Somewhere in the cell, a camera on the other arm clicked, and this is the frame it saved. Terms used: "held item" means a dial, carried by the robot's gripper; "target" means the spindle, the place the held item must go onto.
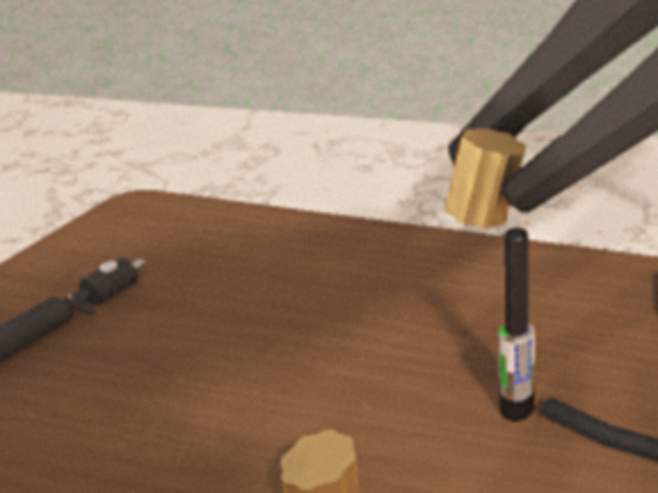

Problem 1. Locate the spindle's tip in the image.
[516, 232]
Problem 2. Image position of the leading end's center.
[476, 213]
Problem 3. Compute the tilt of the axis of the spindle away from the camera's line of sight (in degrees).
58°
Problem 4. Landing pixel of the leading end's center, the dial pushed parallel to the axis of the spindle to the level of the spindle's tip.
[476, 233]
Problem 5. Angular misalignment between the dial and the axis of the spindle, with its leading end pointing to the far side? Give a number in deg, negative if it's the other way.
-5
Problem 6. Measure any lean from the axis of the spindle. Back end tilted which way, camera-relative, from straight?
Away from the camera.
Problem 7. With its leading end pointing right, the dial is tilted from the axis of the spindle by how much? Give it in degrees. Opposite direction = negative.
-15
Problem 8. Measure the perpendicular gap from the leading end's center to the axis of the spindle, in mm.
11.7 mm
